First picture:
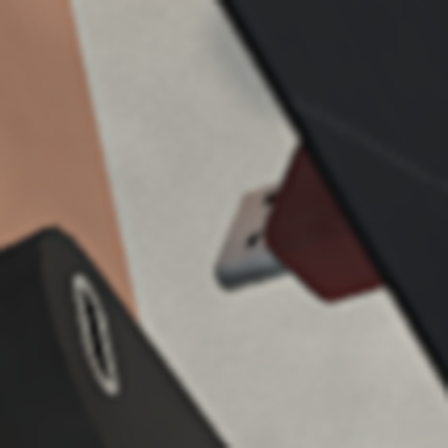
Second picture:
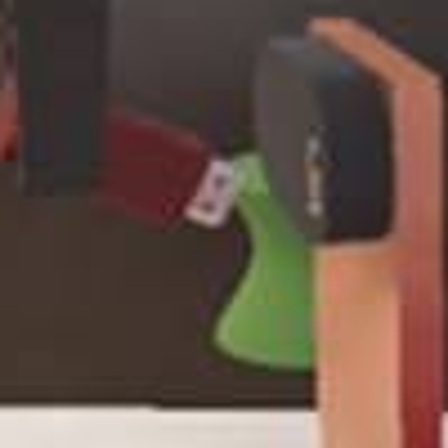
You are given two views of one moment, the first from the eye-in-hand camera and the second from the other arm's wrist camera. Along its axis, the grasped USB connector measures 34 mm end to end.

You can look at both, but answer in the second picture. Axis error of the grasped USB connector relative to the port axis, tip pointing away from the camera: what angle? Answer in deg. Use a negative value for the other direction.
27
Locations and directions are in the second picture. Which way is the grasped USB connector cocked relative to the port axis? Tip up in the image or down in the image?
Down
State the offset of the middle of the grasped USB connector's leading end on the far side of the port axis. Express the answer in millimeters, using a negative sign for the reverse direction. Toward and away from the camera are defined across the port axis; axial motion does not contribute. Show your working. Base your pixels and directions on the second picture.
The second picture: tip at (229, 196), port at (313, 177)
The first picture: tip at (237, 242), port at (94, 333)
Let g be the gap along the axis, d the offset away from the second picture's camera, and s the offset downward in the second picture
s ≈ 1.6 mm
In the second picture it looks 11.1 mm out along the axis: 0.98 g + 0.22 d = 11.1
In the first picture it looks -1.6 mm across the axis (down is positive): 0.52 d - 0.86 s = -1.6
Solving: g = 11.4 mm, d = -0.4 mm
So: -0.4
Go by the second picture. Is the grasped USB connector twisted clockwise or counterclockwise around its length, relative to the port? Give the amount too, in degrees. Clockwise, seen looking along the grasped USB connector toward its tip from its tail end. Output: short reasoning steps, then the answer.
Across its tip, its midline runs from (214, 224) to (244, 169)
Matched to the port, that would run from (216, 225) to (242, 168)
So it's rolled about 8° clockwise
So: 8° clockwise
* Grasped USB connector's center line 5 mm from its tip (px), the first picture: (292, 224)
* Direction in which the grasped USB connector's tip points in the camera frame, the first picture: [-0.60, 0.29, 0.74]
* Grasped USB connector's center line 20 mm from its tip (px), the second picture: (103, 150)
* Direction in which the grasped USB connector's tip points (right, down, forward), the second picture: [0.78, 0.32, 0.53]
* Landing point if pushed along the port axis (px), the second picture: (315, 189)
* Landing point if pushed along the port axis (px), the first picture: (86, 311)
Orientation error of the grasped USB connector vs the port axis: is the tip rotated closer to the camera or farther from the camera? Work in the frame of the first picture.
Farther
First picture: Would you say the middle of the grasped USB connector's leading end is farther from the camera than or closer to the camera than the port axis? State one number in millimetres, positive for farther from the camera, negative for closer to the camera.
0.5
